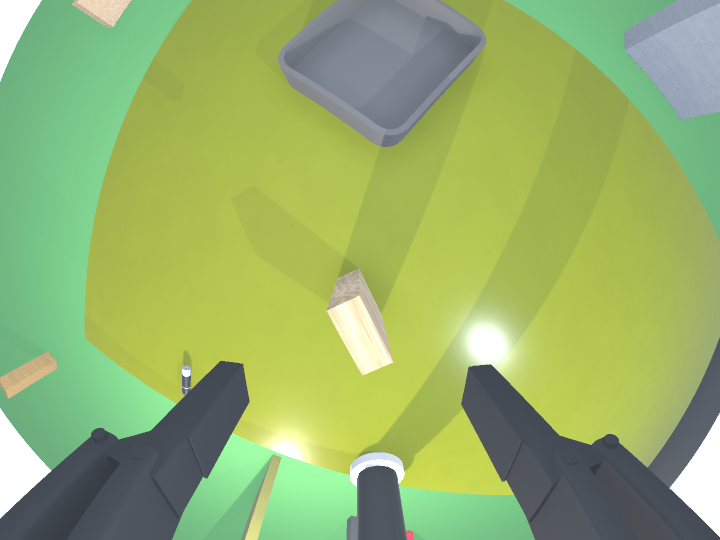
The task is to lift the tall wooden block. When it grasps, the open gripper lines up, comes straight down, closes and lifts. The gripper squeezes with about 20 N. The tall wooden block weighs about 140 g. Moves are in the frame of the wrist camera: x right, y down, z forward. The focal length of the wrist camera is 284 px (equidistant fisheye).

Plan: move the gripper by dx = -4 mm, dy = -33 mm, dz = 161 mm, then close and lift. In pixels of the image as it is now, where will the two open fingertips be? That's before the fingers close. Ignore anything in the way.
(309, 280) and (399, 281)

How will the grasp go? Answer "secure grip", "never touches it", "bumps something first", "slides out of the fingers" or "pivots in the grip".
slides out of the fingers
